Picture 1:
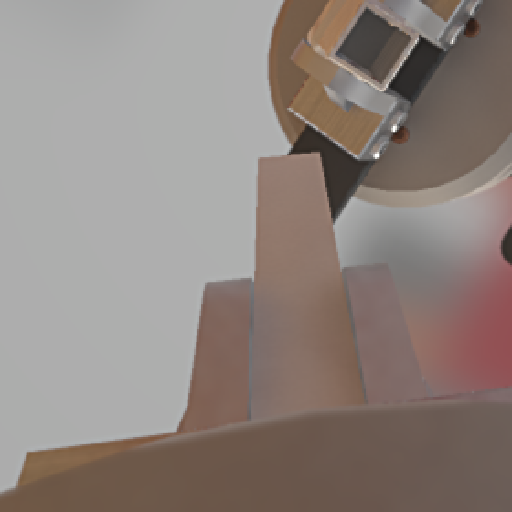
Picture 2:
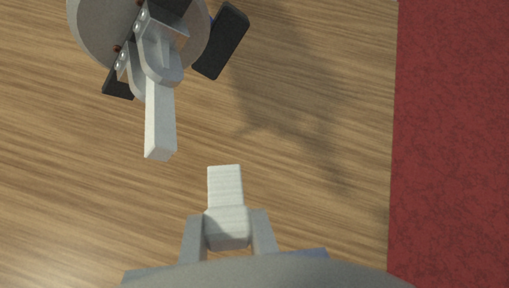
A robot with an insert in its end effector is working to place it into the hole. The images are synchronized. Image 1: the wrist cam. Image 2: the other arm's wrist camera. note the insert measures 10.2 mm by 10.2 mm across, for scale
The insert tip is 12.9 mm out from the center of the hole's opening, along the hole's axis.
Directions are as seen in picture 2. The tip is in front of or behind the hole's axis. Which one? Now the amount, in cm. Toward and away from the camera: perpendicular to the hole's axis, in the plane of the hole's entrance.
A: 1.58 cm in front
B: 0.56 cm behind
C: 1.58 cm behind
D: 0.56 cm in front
B
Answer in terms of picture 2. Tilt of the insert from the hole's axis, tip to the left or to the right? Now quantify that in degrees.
right, 6°
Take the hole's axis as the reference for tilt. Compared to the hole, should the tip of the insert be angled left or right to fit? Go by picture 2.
Left.
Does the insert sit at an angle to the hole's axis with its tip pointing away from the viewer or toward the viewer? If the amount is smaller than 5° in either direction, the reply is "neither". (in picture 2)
neither
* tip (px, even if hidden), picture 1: (290, 181)
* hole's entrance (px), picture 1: (374, 46)
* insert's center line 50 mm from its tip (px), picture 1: (304, 364)
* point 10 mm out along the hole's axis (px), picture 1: (383, 53)
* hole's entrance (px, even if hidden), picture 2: (224, 173)
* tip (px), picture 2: (160, 154)
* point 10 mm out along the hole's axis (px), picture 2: (223, 153)
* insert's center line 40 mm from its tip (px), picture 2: (159, 91)
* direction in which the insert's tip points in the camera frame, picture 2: [0.22, 0.79, -0.57]
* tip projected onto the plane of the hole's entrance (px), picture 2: (157, 180)
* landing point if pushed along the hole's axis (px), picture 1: (286, 161)
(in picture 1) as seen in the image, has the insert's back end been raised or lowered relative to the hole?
it's been lowered.
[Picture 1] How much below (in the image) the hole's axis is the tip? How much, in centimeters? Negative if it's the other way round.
2.11
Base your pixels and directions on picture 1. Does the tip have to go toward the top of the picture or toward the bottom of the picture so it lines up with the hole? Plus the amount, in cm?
up, 2.11 cm
